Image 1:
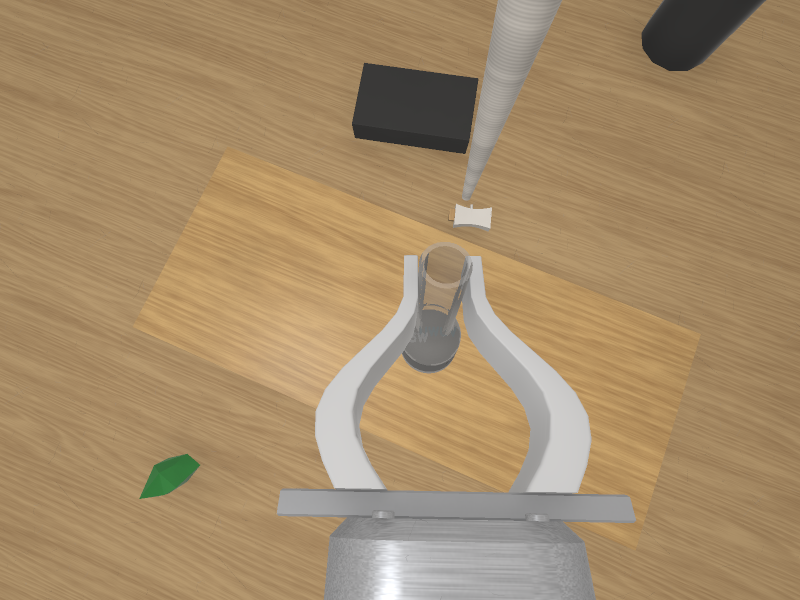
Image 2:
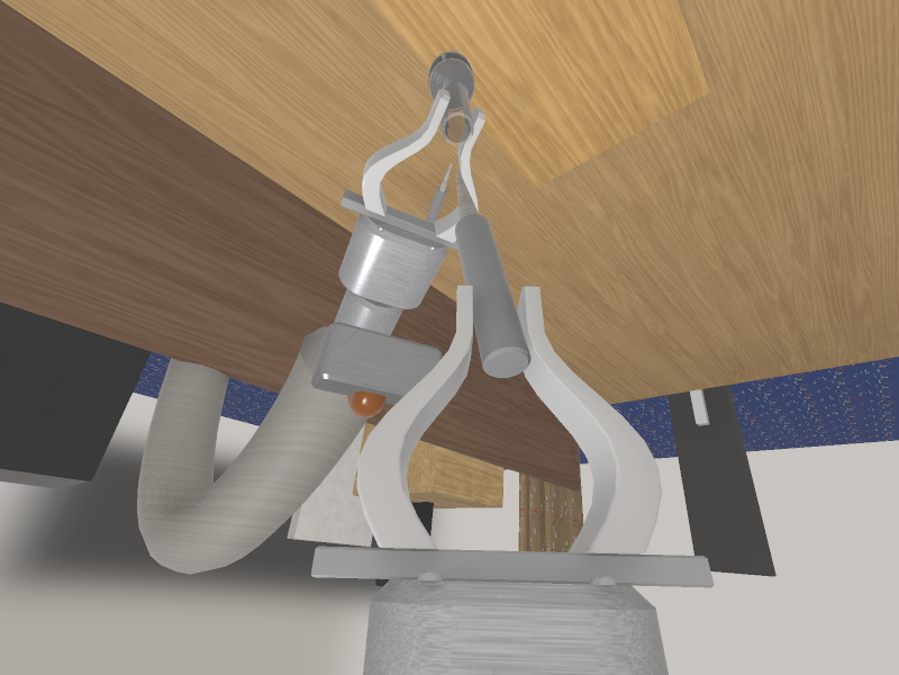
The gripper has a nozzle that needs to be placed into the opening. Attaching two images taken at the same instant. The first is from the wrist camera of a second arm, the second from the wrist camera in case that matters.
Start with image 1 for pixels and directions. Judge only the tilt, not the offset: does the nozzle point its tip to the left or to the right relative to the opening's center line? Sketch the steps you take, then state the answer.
Tip at [466, 197]
30 mm back along its center line: [512, 53]
If it were straight, that would be at [499, 56]
The difference has a component of 11.6 px to the right
At about 7.08 px/mm, that's 11.6 / 7.08 = 1.6 mm
Its back end leans asin(1.6 / 30) = 3° that way, so its tip points to the left
Answer: left

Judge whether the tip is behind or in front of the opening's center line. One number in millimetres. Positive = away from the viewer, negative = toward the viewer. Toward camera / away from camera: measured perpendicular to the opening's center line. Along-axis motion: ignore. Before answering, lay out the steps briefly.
Image 1: tip at [466, 197], opening at [445, 264]
Image 2: tip at [457, 172], opening at [457, 129]
Let g be the gap along the axis, d the offset away from image 1's camera, and s the offset to the right in image 1
s ≈ 1.2 mm
In image 1 it looks 15.0 mm out along the axis: 0.51 g + 0.86 d - 0.01 s = 15.0
In image 2 it looks 17.5 mm out along the axis: 0.37 g - 0.62 d + 0.69 s = 17.5
Solving: g = 37.3 mm, d = -4.6 mm
Answer: -4.6

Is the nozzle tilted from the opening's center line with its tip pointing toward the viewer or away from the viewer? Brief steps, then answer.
If it were straight, the nozzle would be seen about 41° from end-on
It's seen about 44° from end-on
Its back end leans 44 - 41 = 3° away from the viewer, so its tip points toward the viewer
Answer: toward

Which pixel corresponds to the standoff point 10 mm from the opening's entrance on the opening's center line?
[449, 246]

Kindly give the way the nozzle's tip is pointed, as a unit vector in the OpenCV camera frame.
[-0.06, 0.44, 0.90]

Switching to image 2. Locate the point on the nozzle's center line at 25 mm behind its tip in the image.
[464, 200]

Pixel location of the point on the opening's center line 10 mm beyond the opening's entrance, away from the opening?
[458, 137]

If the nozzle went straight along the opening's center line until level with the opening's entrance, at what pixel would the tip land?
[453, 138]

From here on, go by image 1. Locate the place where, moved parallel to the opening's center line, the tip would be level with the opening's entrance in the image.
[446, 278]

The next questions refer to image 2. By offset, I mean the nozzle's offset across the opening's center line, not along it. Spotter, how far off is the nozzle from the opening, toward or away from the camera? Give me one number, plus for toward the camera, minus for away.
-4.1 mm
